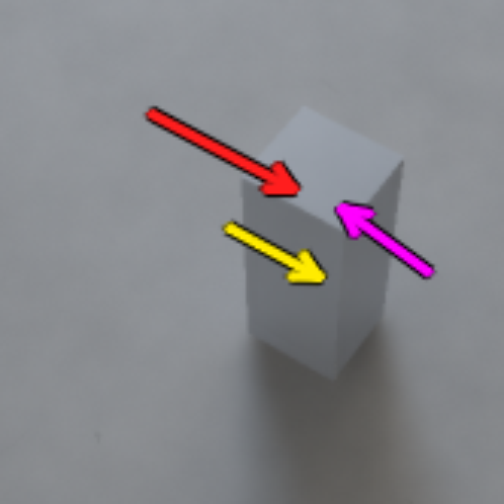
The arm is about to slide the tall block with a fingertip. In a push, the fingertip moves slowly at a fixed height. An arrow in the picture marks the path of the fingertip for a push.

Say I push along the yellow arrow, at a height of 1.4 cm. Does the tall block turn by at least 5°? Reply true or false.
true
